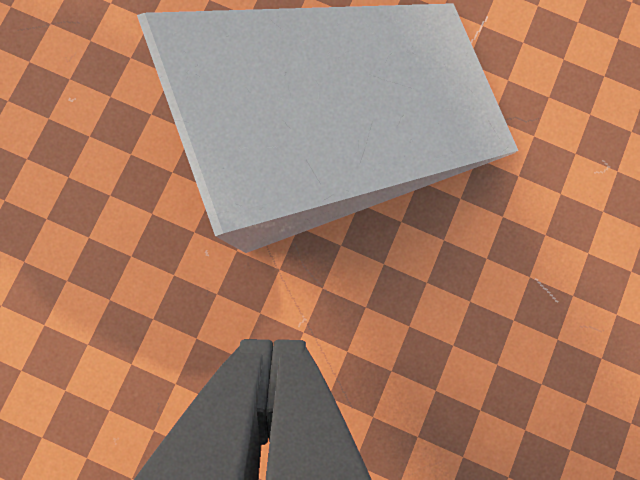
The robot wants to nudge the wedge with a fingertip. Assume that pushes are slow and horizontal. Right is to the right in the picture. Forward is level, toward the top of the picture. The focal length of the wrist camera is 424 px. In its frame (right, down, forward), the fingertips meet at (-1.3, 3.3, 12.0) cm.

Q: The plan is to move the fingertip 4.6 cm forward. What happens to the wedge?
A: It slides, and turns clockwise by about 10° (seen from above).

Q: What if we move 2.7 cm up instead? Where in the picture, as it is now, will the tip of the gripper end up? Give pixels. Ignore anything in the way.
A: (263, 377)

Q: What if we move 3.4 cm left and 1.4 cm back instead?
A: (151, 409)
